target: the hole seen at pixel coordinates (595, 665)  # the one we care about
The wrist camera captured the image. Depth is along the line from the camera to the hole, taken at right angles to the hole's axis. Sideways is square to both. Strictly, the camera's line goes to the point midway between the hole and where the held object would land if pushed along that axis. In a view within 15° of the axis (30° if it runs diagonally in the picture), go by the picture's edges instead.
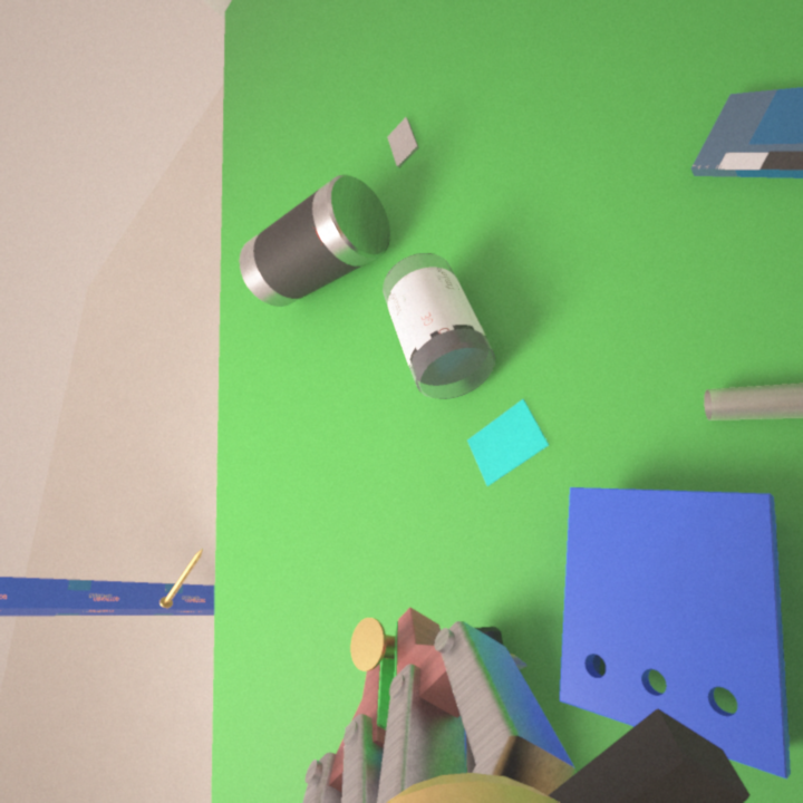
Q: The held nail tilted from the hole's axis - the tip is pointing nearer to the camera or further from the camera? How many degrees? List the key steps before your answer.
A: If it were straight, the held nail would be seen about 30° from end-on
It's seen about 32° from end-on
Its rear end leans 32 - 30 = 2° further from the camera, so its tip points nearer to the camera
Answer: nearer, 2 deg
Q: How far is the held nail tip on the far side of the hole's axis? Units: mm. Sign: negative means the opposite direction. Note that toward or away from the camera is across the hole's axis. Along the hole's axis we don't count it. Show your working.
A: Tip at x=526, y=665, hole at x=595, y=665
Gap along the axis ≈ 37.0 mm
Pushed straight in, it lands at x=577, y=658
Its miss has a component of 15.6 px further from the camera
Scale that way ≈ 2.59 px/mm
Offset = 15.6 / 2.59 = 6.0 mm
Answer: 6.0
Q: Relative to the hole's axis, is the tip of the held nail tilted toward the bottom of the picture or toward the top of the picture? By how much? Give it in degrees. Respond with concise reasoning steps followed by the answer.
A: Tip at x=526, y=665
50 mm back along its center line: x=418, y=650
If it were straight, that would be at x=424, y=679
The difference has a component of 29.7 px toward the top of the picture
At about 4.48 px/mm, that's 29.7 / 4.48 = 6.6 mm
Its rear end leans asin(6.6 / 50) = 8° that way, so its tip points toward the bottom of the picture
Answer: down, 8 deg
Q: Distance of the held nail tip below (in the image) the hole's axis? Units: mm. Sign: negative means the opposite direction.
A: -3.3
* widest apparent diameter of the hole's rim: 26 px
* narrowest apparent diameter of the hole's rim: 20 px
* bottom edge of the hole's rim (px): x=598, y=678
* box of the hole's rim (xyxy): [584, 653, 606, 678]
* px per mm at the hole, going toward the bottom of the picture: 3.3
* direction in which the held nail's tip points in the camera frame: [0.70, 0.39, 0.60]
